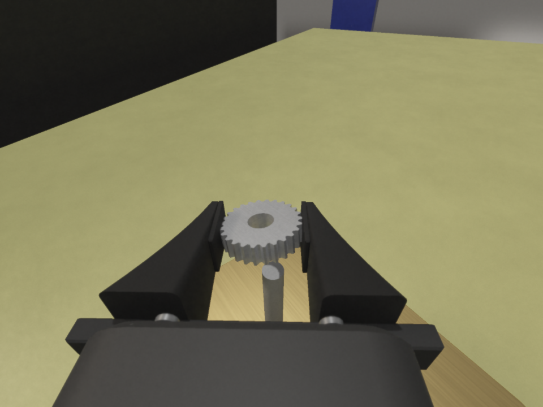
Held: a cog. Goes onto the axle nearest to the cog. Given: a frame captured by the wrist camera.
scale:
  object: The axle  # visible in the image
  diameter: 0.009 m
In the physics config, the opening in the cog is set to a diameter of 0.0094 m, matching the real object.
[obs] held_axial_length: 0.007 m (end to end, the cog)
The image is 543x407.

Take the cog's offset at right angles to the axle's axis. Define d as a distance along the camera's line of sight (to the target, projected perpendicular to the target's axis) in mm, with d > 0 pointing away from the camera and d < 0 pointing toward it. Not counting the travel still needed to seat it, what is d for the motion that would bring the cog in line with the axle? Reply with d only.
-1.9
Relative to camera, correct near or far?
Near
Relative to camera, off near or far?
Far
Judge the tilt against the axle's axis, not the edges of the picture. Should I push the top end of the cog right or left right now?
Right
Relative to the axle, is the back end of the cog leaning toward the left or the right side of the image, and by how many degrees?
Toward the left side, 4 degrees
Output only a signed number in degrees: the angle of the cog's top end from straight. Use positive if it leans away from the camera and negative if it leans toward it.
10
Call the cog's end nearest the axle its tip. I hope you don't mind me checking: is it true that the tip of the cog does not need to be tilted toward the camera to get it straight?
Yes
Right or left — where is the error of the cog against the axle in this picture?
Left
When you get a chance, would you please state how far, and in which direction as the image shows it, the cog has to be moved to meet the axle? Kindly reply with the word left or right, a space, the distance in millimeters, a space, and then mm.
right 3.3 mm
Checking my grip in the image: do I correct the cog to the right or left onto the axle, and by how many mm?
Right, 3.3 mm
